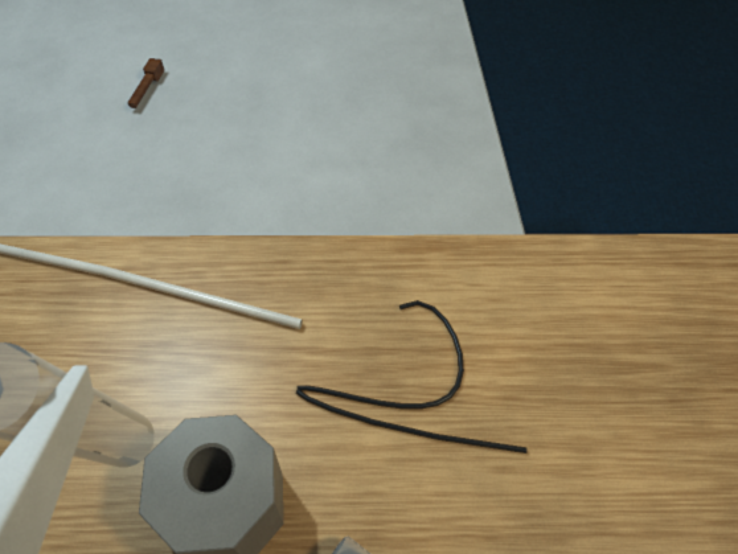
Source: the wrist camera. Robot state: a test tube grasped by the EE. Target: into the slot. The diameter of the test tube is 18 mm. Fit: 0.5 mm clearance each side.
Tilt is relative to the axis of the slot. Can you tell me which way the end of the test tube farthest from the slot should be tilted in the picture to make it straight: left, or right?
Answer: Left
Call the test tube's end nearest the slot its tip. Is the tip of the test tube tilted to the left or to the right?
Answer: The tip is tilted to the left.
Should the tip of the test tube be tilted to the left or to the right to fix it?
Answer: The tip should be tilted to the right.
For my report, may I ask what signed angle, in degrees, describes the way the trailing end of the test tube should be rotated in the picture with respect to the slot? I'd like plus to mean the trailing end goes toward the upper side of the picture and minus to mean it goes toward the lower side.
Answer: +12°
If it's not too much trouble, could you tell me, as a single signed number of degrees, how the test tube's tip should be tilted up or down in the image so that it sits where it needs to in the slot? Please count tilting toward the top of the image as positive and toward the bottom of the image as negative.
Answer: -12°
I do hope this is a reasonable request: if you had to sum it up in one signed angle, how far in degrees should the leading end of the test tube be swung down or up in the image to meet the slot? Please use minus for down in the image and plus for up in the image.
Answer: -12°
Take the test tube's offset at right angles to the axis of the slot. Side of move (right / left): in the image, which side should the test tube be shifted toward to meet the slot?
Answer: Right
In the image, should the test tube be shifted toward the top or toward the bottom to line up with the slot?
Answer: Toward the top
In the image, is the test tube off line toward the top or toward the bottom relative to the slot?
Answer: Toward the bottom
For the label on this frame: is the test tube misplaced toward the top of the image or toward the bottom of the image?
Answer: Bottom
